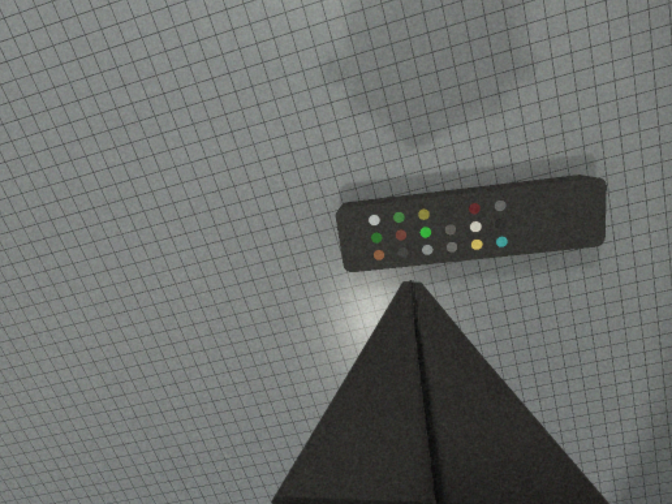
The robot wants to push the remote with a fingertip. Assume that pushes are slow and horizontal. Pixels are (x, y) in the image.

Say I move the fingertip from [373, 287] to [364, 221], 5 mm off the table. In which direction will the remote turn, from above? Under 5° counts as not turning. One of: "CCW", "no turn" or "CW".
CW
